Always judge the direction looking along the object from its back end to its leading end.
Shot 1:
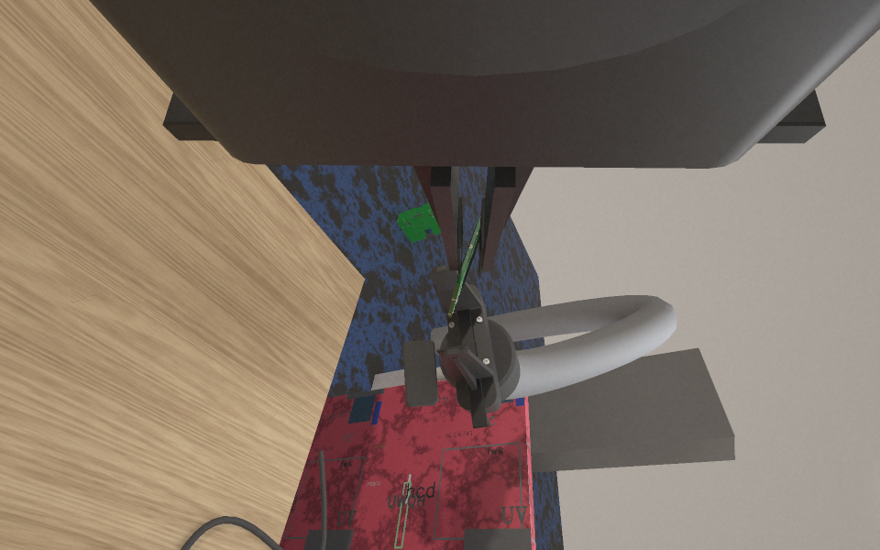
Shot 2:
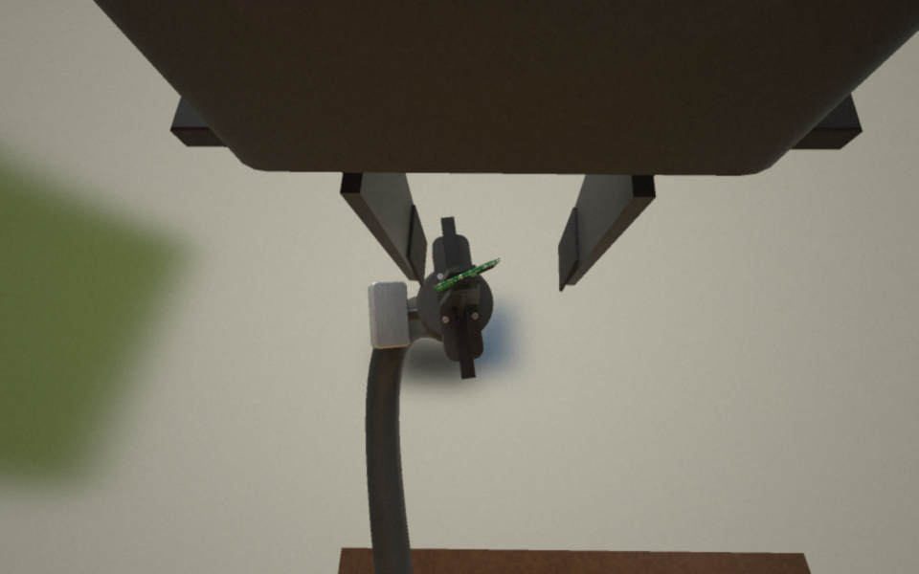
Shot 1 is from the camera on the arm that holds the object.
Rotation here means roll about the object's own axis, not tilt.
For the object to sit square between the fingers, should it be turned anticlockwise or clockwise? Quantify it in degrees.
16° anticlockwise
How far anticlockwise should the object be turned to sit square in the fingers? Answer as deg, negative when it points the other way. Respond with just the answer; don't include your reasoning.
16
